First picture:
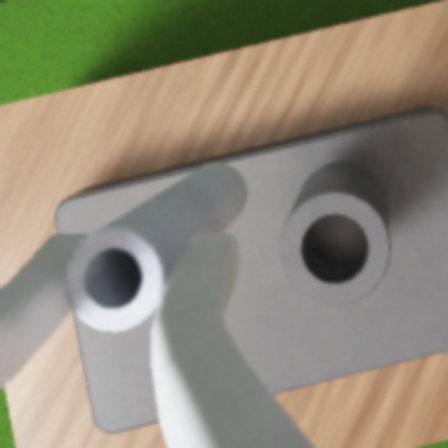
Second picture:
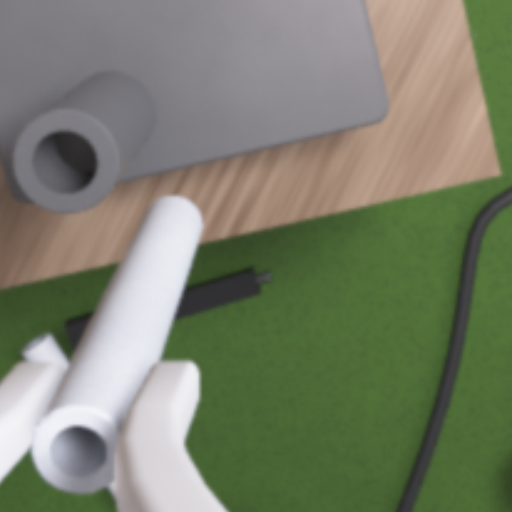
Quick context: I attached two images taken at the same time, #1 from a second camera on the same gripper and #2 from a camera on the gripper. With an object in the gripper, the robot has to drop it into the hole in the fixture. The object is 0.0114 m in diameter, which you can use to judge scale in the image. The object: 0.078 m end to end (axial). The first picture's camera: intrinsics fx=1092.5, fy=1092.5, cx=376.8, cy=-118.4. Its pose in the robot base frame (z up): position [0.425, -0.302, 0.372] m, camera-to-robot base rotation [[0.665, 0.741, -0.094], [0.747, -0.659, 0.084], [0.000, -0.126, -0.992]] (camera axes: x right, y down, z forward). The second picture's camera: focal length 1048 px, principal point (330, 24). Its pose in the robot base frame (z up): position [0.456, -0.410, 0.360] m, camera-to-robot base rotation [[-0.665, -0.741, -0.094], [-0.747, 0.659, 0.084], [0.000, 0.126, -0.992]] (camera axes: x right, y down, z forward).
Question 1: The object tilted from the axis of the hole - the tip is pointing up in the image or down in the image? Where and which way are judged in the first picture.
down

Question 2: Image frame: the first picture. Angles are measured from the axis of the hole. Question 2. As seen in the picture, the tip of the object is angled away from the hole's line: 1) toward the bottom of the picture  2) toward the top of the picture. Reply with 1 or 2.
1

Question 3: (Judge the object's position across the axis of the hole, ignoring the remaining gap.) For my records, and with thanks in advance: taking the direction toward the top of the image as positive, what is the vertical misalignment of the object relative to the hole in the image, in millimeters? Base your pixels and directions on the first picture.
+10.8 mm

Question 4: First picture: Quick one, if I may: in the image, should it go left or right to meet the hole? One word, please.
right

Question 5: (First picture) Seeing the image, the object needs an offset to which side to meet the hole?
The right
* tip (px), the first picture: (216, 194)
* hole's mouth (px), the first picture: (334, 248)
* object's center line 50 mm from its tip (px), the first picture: (162, 238)
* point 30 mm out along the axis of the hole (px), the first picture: (327, 287)
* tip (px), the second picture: (172, 224)
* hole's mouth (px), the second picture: (65, 162)
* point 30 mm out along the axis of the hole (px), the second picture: (20, 208)
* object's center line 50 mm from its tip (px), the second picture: (123, 344)
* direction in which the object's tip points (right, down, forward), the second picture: [-0.01, -0.16, 0.99]
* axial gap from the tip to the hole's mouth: 5.4 mm
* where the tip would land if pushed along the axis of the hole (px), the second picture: (176, 215)
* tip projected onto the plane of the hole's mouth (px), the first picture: (220, 189)
